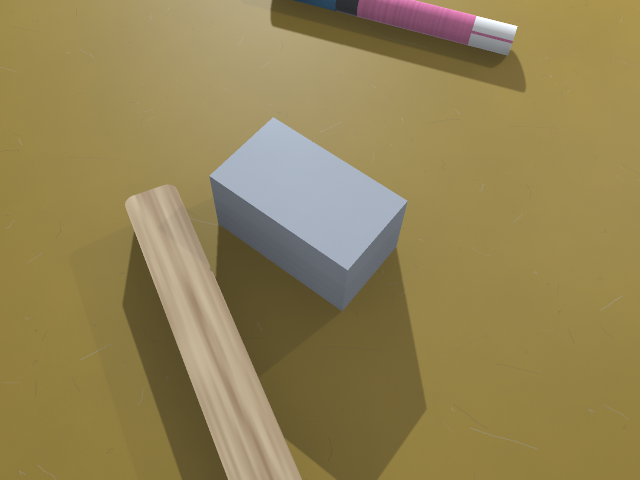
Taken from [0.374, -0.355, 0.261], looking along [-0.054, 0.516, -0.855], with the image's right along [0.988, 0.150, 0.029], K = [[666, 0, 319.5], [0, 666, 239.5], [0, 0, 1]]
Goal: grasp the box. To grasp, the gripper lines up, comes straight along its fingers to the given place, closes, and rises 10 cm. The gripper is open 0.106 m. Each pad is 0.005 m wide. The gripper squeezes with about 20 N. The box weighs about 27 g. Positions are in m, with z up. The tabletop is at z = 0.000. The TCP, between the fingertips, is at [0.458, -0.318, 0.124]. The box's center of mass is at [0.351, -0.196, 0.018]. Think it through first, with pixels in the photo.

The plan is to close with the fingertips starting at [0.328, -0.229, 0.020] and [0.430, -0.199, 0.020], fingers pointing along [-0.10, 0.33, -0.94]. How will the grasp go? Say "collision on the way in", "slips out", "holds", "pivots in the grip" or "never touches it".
Open fingertips: [240, 270] and [489, 243]
Their height above the table: 0.020 m
Way in: clear.
The fingers overlap it by 0.019 m from their tips.
They meet a corner or a slope.
That's too steep for friction to hold.
Answer: slips out
